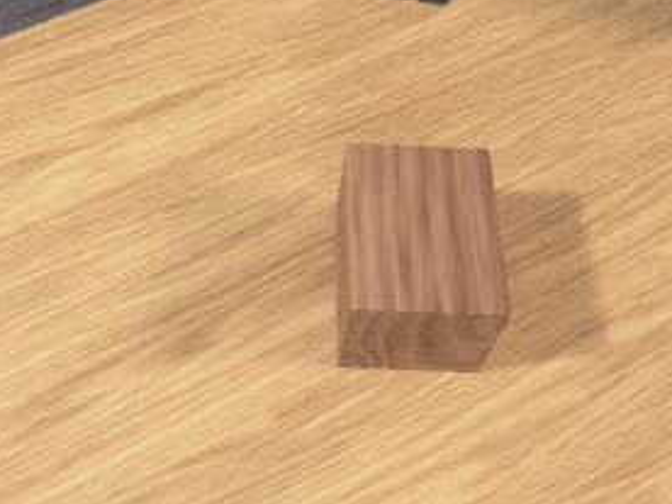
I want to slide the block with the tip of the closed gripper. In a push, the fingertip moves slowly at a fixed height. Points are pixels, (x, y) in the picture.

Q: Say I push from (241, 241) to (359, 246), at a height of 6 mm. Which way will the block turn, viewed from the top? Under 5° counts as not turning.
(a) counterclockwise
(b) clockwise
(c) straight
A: b
